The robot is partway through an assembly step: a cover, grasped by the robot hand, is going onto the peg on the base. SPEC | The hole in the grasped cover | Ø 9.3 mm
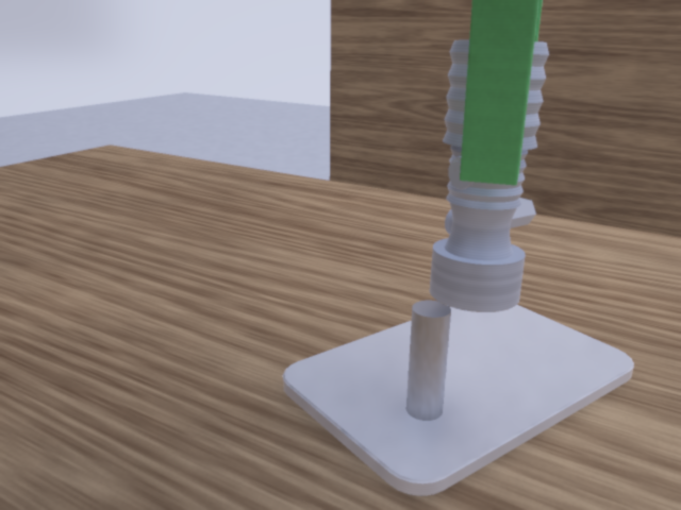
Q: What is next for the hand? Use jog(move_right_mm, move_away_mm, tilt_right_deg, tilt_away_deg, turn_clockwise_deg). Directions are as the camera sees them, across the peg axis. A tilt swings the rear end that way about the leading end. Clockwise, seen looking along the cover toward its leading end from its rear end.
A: jog(-8.8, 0.3, 0, -3, 0)

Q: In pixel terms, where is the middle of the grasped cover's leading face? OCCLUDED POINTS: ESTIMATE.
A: (473, 295)

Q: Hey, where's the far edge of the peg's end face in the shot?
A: (432, 300)

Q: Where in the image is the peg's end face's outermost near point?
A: (430, 317)

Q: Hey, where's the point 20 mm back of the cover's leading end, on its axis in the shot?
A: (483, 205)

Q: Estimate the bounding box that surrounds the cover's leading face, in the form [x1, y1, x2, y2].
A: [429, 279, 519, 313]

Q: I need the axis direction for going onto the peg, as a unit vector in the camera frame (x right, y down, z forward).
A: [-0.01, 0.93, 0.36]

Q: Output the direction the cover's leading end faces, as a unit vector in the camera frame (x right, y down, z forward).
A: [-0.03, 0.95, 0.31]

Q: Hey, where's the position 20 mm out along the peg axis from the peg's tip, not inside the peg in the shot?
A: (437, 222)

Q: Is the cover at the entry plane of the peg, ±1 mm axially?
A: no

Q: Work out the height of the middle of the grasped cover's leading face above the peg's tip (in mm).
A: 4.3 mm

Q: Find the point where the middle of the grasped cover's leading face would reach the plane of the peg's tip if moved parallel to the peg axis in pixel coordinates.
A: (472, 313)

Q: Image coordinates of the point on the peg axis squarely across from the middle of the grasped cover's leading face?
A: (432, 290)
